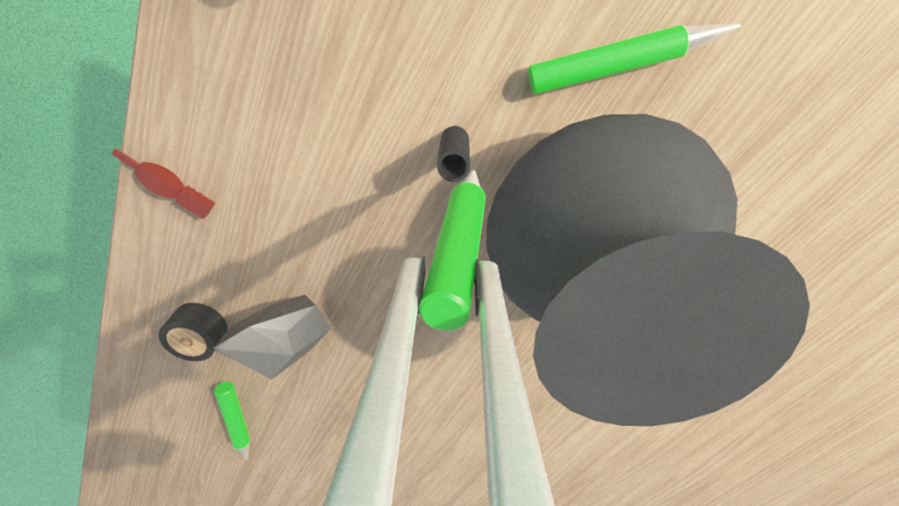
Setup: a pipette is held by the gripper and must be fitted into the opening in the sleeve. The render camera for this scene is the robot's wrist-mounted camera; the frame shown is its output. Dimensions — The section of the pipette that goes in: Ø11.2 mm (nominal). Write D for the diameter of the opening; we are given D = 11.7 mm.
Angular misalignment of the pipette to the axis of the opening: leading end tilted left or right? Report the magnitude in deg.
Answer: 6° right

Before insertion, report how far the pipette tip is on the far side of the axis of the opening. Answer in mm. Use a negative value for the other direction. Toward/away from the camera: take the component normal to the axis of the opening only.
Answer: -0.6

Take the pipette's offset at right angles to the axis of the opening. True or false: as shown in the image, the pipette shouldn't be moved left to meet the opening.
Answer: False

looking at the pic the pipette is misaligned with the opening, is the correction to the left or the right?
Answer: to the left

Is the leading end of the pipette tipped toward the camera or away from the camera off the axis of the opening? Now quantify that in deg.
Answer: 1° toward
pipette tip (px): (473, 172)
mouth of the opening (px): (453, 166)
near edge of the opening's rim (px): (453, 153)
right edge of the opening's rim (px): (466, 166)
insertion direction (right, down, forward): [0.02, -0.54, 0.84]
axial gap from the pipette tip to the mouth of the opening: 8.5 mm
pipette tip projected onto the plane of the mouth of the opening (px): (472, 165)
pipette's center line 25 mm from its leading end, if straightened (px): (474, 197)
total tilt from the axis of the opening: 6°
